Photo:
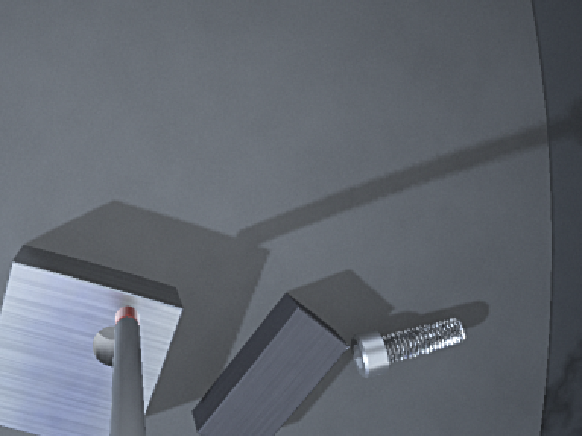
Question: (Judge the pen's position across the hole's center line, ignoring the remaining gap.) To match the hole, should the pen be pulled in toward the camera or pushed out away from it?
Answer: Pushed out

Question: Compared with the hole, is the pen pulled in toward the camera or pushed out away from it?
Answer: Pulled in

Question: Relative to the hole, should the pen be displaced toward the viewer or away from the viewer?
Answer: Away from the viewer

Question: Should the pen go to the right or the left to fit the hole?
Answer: It should go to the left.

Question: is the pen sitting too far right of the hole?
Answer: yes

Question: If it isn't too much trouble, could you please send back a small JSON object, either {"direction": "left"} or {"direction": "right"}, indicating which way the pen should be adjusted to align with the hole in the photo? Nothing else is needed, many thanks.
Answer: {"direction": "left"}
